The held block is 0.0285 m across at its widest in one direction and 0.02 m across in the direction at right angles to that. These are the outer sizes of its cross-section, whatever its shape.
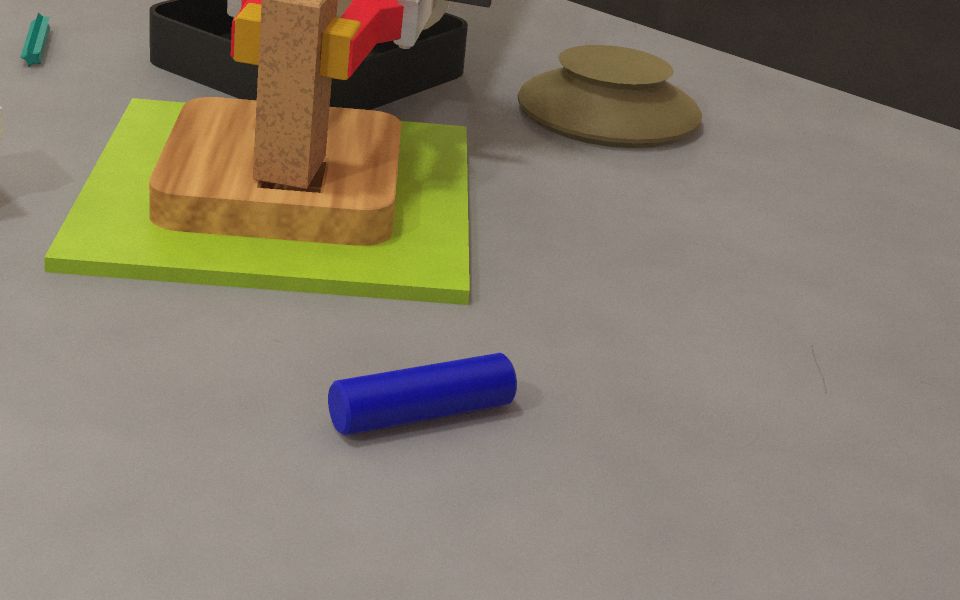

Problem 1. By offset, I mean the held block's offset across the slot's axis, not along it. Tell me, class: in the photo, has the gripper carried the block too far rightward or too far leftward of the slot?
It has carried it too far leftward.

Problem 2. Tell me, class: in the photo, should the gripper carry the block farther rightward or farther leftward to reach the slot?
It should carry it farther rightward.

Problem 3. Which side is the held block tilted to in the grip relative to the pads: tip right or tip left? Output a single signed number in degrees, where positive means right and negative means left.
0

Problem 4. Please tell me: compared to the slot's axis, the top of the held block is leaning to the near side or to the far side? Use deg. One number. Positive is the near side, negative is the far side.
+2

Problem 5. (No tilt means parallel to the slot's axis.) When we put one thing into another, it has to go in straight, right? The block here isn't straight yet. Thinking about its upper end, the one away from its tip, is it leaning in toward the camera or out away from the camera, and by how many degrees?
In toward the camera, 2 degrees.

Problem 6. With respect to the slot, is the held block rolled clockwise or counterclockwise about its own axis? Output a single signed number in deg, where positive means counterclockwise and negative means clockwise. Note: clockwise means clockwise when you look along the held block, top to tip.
-9

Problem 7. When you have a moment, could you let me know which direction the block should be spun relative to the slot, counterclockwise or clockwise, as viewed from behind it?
Counterclockwise

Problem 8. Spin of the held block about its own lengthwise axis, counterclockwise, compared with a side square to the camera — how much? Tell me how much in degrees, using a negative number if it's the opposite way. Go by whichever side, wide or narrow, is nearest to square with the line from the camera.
-13

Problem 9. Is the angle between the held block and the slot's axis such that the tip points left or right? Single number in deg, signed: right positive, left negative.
-1

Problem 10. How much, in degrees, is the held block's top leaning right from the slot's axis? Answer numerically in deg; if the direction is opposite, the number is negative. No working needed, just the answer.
+1

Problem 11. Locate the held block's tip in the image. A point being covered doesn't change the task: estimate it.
(289, 169)

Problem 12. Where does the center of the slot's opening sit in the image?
(294, 172)

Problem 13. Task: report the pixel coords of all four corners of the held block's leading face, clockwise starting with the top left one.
(275, 150), (323, 158), (305, 189), (255, 180)

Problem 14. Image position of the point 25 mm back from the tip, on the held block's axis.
(293, 106)

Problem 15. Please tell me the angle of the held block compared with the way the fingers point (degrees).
90 degrees

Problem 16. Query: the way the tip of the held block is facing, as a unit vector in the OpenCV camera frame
[-0.12, 0.86, 0.50]

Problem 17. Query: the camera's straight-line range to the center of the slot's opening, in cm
54.7 cm

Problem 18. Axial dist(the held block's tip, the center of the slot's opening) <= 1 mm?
yes

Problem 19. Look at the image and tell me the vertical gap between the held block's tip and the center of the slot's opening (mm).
0.9 mm

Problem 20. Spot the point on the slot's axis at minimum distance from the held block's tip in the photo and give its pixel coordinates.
(294, 170)

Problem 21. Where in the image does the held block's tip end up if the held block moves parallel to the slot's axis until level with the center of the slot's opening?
(289, 171)

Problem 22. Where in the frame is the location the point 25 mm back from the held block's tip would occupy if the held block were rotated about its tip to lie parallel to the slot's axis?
(292, 105)
